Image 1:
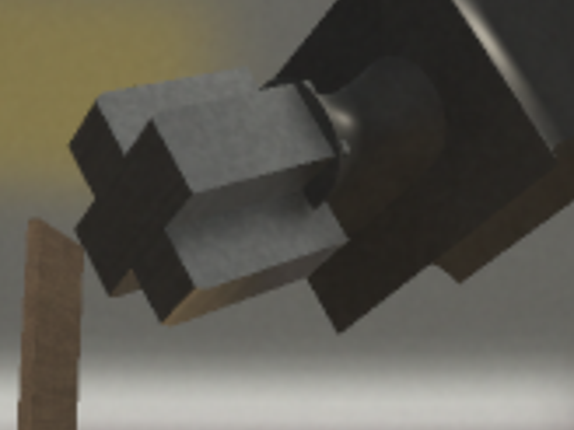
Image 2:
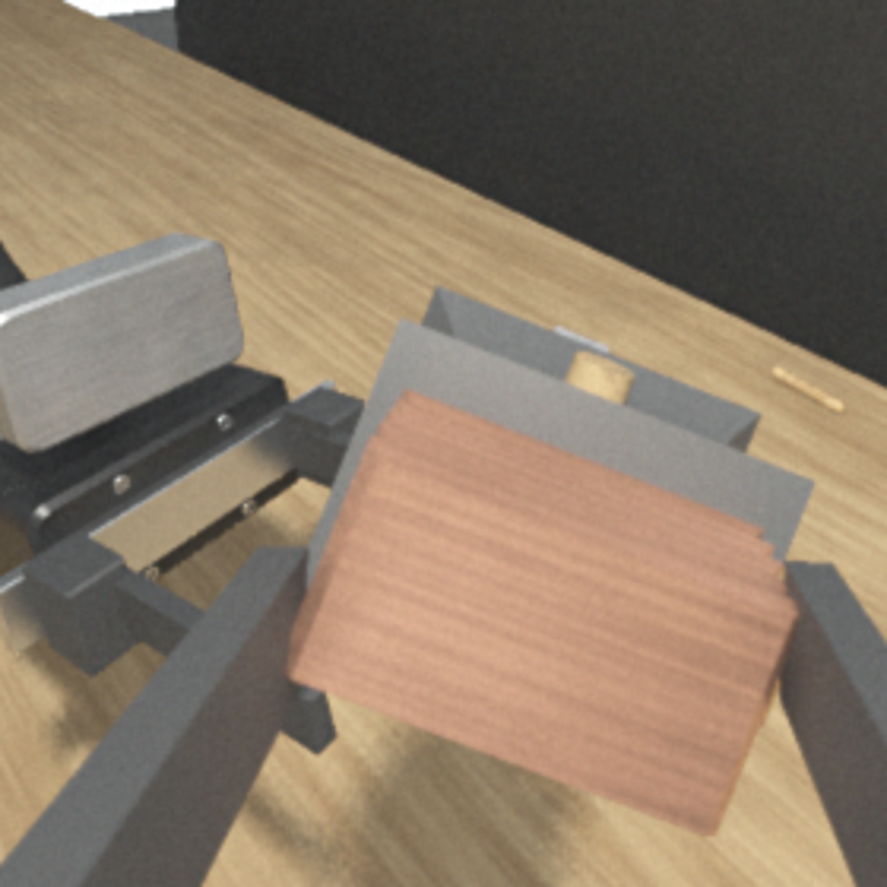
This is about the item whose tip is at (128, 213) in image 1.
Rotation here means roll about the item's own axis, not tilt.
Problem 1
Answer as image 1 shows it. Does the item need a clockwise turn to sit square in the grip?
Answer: yes
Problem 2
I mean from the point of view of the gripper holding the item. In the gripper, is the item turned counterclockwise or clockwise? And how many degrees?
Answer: 19.5° clockwise
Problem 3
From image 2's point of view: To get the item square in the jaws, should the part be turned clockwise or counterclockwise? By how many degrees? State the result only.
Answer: 19.5° counterclockwise
